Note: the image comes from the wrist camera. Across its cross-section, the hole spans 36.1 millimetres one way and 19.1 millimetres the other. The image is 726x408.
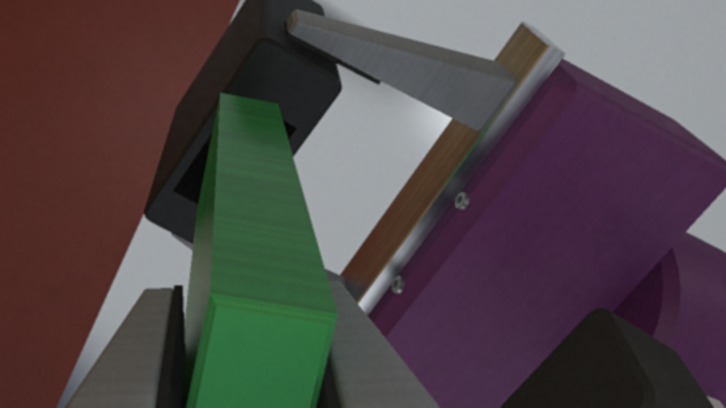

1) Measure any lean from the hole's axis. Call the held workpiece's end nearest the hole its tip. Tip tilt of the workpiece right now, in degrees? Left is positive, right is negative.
+3°
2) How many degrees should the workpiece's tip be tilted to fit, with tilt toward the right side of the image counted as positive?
3°
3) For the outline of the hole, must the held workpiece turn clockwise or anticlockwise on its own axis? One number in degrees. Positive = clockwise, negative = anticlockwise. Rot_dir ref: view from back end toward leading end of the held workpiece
20
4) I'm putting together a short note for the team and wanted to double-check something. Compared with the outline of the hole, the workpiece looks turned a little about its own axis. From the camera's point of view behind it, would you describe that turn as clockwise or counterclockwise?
Counterclockwise
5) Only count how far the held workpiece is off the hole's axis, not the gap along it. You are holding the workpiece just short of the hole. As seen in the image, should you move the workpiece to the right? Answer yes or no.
No
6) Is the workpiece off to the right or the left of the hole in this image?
The right
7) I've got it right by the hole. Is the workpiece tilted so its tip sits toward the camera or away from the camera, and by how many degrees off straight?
Tip away from the camera, 11°
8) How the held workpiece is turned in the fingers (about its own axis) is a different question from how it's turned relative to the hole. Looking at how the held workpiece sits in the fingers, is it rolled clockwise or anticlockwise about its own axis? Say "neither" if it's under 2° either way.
clockwise
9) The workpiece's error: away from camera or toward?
Toward the camera.
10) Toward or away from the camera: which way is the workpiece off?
Toward the camera
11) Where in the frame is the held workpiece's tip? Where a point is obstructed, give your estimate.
[237, 156]
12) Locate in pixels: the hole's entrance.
[233, 160]
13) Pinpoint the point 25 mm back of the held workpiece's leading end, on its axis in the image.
[238, 195]
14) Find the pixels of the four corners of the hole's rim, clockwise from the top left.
[237, 93], [297, 128], [229, 221], [172, 191]
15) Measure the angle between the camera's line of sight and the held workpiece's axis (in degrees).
19
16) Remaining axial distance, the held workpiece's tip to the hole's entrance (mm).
15 mm
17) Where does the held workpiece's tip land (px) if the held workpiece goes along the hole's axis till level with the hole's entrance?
[239, 129]
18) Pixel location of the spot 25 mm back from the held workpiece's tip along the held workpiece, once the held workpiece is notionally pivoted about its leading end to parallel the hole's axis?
[231, 214]
